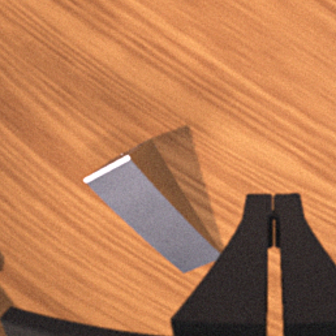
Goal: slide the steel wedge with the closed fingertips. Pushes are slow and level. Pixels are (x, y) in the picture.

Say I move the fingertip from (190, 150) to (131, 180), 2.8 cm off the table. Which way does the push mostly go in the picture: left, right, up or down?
left

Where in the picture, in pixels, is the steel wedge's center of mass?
(150, 200)

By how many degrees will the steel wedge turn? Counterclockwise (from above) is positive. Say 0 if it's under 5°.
25
